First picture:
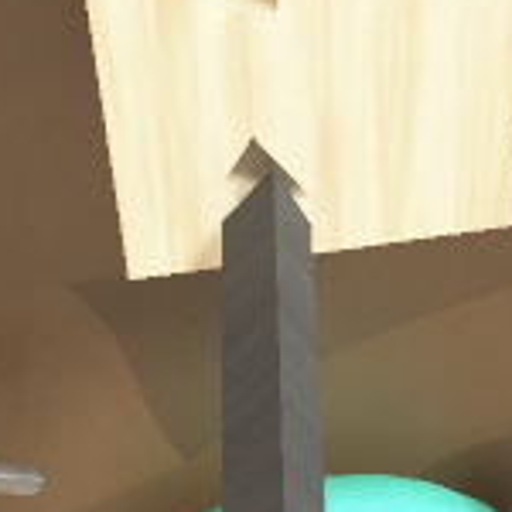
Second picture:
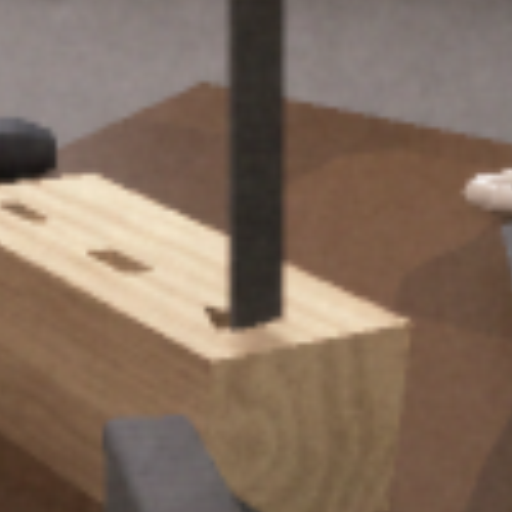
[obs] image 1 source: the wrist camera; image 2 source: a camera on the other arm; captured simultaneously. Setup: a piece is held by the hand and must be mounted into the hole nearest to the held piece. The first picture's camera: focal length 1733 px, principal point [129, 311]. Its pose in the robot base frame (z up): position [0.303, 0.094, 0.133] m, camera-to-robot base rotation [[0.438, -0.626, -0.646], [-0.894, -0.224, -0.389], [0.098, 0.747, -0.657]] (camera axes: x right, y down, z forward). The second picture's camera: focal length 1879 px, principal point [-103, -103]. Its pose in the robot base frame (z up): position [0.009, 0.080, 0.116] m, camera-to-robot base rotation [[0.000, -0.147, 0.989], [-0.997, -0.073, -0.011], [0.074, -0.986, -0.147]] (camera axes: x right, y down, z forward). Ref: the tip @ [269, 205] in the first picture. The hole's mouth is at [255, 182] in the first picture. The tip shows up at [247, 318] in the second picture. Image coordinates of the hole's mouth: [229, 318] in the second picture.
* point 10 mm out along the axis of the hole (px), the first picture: [275, 274]
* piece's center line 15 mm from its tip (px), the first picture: [272, 350]
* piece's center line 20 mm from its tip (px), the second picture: [247, 160]
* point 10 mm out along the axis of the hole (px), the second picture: [237, 239]
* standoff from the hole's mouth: 0.7 mm
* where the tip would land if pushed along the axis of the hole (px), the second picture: [247, 324]
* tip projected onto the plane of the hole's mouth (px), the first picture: [267, 199]
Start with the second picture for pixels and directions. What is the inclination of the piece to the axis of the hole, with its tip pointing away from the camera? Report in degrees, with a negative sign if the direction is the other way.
5
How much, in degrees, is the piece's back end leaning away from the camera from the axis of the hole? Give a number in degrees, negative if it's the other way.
-5
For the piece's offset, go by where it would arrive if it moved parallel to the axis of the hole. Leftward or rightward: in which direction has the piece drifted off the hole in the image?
Rightward
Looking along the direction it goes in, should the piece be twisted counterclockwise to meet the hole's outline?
Yes.
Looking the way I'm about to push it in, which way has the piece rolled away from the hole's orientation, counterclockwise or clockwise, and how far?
Clockwise, 7°.
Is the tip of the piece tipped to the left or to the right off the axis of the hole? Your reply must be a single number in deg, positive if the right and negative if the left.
5
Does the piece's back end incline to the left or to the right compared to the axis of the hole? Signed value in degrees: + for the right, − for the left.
-5
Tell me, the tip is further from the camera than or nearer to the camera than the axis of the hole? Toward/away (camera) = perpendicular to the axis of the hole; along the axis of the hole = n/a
nearer
